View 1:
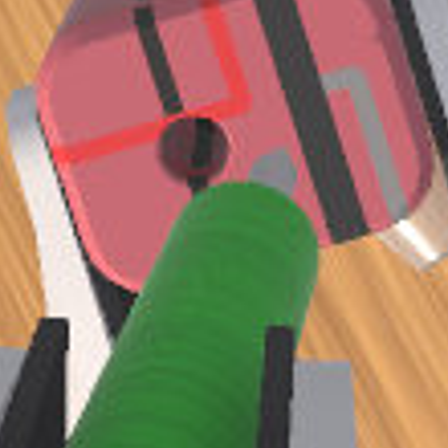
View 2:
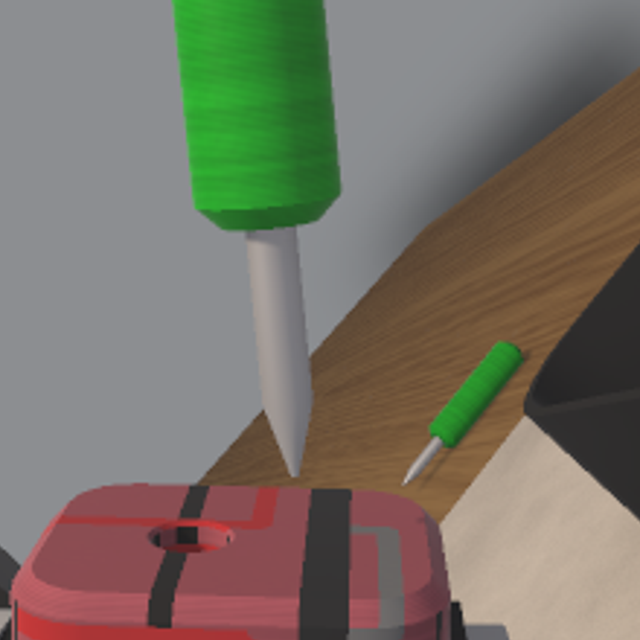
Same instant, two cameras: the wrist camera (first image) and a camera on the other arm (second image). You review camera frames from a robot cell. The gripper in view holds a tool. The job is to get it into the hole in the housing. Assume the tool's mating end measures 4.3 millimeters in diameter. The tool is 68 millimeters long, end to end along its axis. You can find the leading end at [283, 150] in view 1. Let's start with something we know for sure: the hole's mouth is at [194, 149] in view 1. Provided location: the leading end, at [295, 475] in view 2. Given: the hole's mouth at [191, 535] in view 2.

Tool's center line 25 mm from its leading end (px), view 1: [241, 260]
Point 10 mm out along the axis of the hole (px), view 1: [187, 187]
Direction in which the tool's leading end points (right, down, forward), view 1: [0.14, -0.15, 0.98]
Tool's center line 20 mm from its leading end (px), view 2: [272, 243]
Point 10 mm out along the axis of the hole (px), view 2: [192, 423]
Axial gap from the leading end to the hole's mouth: 6 mm
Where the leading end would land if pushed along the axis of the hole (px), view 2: [293, 541]
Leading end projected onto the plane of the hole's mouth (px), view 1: [284, 129]
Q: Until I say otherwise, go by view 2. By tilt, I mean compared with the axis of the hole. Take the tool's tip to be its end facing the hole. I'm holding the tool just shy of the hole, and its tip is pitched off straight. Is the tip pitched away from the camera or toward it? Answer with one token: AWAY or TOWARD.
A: TOWARD
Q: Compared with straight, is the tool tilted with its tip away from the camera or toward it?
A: It's tilted with its tip toward the camera.
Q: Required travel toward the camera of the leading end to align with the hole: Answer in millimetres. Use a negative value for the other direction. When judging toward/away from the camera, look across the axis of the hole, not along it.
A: -1
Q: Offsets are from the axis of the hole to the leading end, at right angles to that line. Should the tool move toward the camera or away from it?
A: away
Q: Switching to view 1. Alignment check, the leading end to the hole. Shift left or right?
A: Left
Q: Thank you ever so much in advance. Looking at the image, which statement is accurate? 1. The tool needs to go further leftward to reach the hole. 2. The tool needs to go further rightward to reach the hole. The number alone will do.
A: 1
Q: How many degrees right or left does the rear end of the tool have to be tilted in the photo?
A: 6.6° right.
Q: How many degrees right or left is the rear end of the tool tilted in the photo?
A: 6.6° left.
